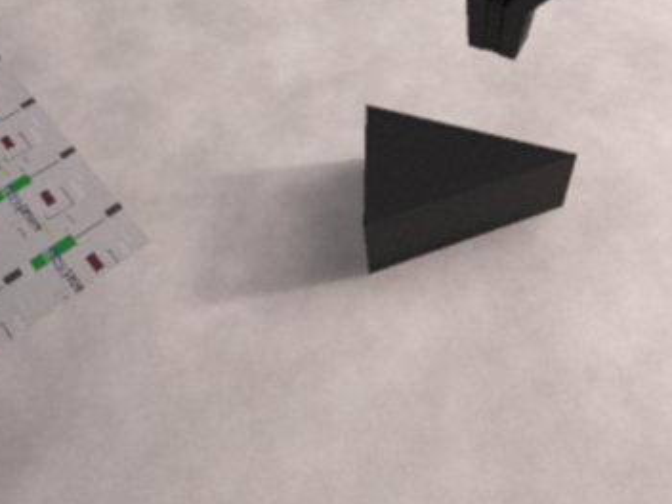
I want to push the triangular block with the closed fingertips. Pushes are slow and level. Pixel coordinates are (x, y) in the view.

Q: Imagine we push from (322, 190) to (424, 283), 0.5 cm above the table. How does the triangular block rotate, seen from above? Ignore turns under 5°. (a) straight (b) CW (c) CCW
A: c
